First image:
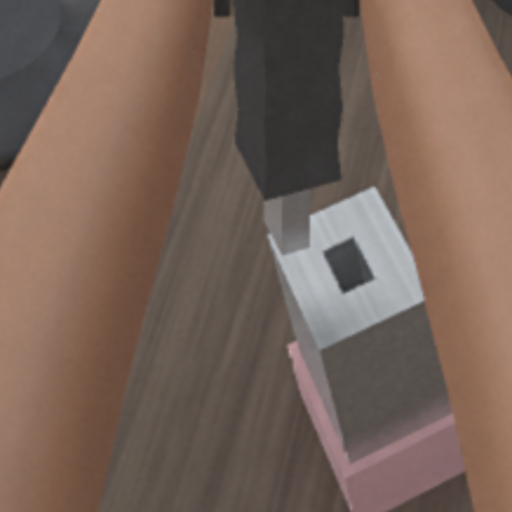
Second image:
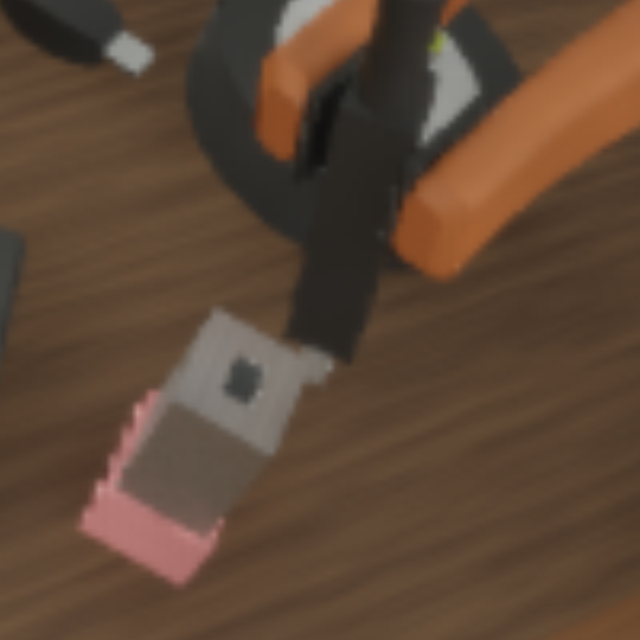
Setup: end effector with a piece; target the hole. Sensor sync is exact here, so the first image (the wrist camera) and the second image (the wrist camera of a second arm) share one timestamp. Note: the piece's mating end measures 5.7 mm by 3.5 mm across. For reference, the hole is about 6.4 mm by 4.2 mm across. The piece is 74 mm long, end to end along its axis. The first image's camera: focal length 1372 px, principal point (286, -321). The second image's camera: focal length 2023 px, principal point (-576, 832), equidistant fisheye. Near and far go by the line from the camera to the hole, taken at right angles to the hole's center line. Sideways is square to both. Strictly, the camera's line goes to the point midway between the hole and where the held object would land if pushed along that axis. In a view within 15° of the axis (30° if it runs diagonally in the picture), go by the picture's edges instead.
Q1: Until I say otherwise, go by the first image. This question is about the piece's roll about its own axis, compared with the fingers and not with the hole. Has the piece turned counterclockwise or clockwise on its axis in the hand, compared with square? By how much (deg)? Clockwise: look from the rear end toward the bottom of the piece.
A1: 21° counterclockwise
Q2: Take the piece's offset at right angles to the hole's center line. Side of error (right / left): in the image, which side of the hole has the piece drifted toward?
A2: Left
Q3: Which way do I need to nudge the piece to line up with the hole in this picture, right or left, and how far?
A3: Right, 6.2 mm
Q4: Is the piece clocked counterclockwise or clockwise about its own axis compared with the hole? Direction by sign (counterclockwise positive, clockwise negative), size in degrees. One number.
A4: 0
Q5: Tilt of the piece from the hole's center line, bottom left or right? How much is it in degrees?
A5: 11° left
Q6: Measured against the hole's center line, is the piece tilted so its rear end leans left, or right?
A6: right
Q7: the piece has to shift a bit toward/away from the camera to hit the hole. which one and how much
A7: away, 1.4 mm
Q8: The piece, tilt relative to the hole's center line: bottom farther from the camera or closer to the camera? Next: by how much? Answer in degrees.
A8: 9° closer
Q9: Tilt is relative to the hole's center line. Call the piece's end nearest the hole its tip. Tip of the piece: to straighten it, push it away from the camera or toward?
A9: Away
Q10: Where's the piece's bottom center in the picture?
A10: (287, 235)
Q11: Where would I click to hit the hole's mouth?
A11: (348, 264)
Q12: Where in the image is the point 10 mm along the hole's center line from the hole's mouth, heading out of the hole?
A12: (336, 211)
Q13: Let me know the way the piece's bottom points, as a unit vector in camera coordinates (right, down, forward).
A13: [0.00, 0.93, 0.36]
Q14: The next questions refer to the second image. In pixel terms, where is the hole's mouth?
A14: (243, 380)
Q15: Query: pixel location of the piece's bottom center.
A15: (316, 364)
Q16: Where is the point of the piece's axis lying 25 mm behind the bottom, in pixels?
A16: (347, 252)
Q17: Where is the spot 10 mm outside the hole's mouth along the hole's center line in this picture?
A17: (271, 340)
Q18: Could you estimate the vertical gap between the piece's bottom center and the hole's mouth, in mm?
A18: 10.1
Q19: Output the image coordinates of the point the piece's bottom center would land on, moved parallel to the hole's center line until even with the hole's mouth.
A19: (286, 403)
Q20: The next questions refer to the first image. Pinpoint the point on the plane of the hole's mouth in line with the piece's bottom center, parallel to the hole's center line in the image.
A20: (300, 288)
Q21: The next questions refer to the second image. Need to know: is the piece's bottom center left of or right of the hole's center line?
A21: right
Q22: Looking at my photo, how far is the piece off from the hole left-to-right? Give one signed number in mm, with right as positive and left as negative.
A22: +6.2 mm
